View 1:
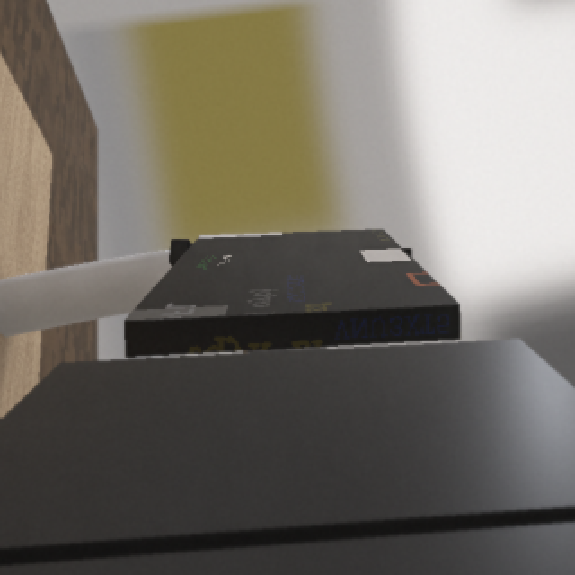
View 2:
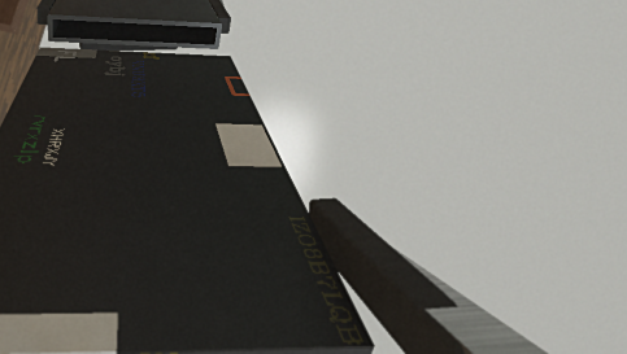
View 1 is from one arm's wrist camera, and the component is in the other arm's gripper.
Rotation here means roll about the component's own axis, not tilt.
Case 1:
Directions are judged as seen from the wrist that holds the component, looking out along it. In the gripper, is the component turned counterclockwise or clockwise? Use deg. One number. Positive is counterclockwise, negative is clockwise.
-4
